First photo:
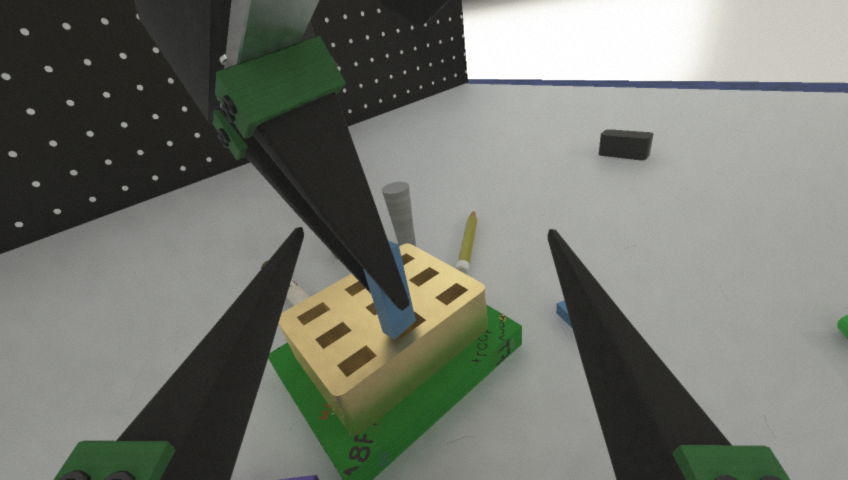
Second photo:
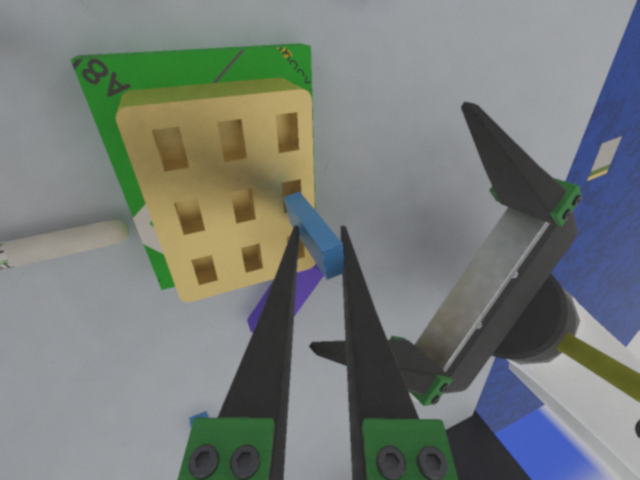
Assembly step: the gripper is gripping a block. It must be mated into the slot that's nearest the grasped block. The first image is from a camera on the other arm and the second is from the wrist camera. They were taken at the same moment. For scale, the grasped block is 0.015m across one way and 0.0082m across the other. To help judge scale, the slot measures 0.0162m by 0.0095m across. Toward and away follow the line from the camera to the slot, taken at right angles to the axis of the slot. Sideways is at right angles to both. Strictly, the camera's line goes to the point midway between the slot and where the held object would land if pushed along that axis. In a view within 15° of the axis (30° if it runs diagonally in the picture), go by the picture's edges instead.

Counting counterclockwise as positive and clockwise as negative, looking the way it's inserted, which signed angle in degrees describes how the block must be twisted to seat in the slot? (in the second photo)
-8°
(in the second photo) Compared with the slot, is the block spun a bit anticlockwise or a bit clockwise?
anticlockwise
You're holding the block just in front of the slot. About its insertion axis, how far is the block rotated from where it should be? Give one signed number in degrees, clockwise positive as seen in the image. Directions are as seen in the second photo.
-8°
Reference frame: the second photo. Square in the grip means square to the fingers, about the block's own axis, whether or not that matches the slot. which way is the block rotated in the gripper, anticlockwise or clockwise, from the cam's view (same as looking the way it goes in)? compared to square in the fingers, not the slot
anticlockwise
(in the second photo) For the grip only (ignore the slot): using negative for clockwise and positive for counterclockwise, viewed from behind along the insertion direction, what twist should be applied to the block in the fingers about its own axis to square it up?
-9°
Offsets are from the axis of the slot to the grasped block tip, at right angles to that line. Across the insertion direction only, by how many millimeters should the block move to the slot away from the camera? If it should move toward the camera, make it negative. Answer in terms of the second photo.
-4 mm
